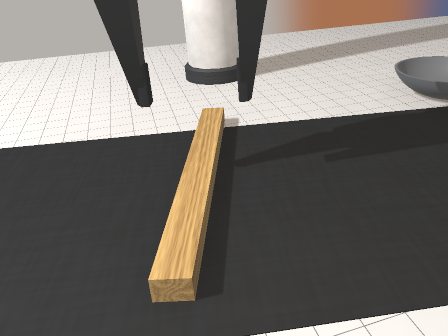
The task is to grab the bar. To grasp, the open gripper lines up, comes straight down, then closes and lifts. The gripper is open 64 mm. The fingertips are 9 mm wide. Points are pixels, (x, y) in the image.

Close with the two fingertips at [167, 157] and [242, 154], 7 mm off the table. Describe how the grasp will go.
It's held firmly, and lifts cleanly.
